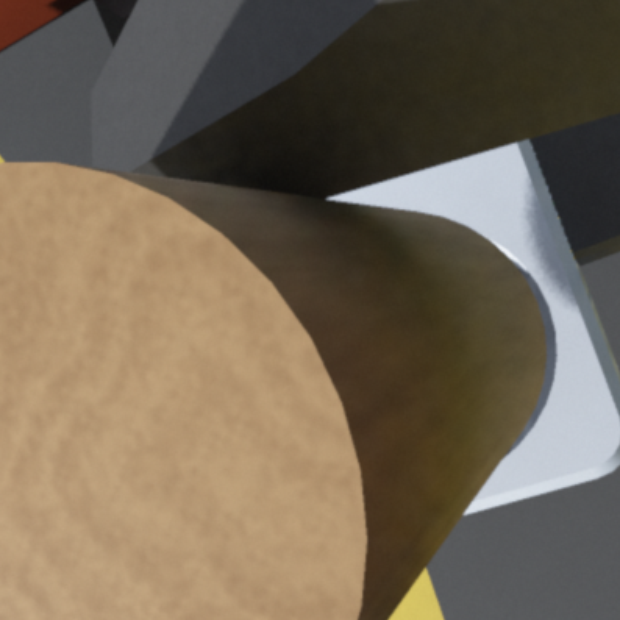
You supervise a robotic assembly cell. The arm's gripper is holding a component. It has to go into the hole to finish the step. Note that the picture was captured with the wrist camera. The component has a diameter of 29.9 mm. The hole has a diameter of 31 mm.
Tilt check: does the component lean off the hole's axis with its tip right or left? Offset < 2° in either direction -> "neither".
neither

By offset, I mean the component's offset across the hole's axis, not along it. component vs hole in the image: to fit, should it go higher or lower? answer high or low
high

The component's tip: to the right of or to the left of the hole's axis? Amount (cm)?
Right, 0.06 cm

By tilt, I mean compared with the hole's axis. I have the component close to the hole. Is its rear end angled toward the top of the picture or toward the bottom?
Bottom

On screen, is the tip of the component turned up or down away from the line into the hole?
up

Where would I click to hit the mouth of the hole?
(410, 356)

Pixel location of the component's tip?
(390, 355)

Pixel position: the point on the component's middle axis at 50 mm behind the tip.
(225, 425)

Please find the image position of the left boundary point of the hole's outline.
(280, 359)

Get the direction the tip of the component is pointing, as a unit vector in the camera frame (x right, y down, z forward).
[0.48, -0.15, 0.86]

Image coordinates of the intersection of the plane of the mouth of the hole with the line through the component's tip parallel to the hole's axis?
(415, 361)

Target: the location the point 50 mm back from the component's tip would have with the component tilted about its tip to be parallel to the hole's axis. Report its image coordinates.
(222, 317)

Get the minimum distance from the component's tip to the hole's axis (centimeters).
0.09 cm
